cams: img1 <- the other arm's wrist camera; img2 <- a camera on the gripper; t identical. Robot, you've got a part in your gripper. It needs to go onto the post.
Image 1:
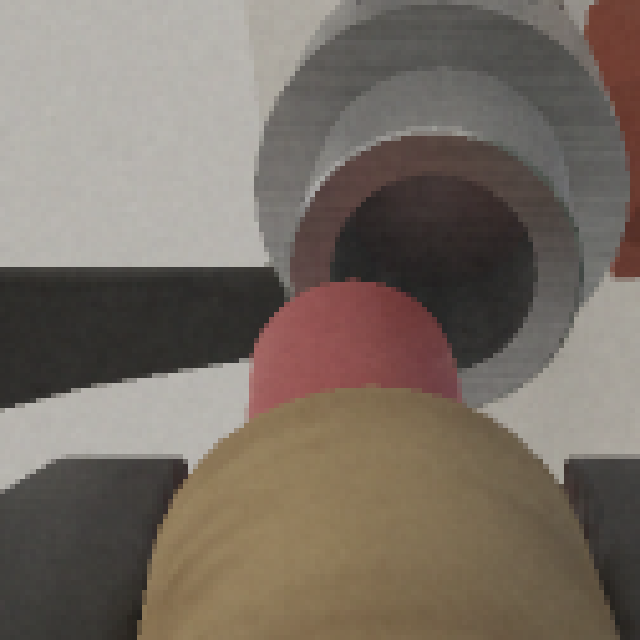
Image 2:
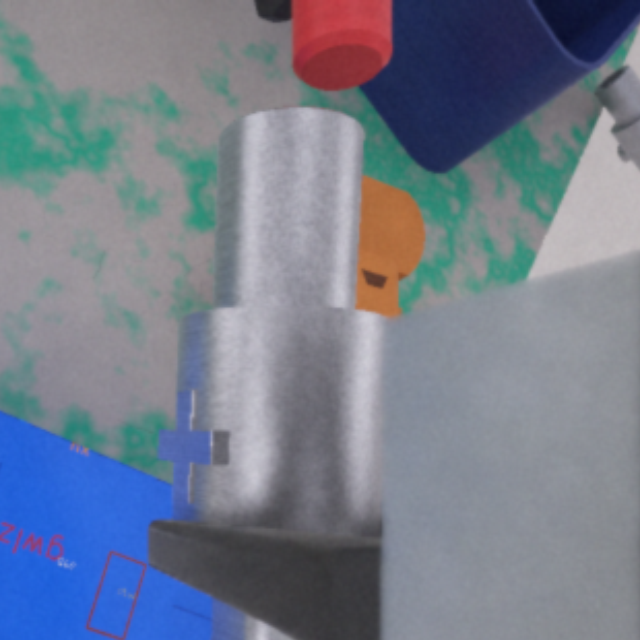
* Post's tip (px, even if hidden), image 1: [352, 373]
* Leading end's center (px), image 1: [433, 275]
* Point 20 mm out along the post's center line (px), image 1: [344, 282]
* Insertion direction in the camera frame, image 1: [0.04, 0.33, -0.94]
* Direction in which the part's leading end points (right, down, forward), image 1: [-0.05, 0.33, -0.94]
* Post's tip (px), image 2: [341, 68]
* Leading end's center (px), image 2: [289, 137]
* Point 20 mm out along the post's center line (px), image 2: [342, 228]
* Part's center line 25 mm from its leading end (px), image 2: [281, 334]
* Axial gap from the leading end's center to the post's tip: 7.2 mm
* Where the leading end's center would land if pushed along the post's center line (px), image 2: [289, 82]
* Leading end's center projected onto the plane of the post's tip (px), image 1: [441, 307]
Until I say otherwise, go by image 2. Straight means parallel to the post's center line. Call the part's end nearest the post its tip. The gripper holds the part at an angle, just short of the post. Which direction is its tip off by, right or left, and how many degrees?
Right, 3 degrees
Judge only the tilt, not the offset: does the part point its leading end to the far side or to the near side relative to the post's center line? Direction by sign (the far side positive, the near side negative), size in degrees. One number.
-4
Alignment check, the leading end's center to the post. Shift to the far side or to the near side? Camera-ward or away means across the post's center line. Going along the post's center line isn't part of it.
Near side
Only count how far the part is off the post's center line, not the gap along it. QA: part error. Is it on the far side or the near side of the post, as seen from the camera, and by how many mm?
Far side, 1.5 mm
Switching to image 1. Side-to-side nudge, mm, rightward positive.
-5.7 mm
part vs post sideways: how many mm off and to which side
5.7 mm, right
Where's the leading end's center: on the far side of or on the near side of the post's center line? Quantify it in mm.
3.1 mm to the near side
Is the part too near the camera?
Yes
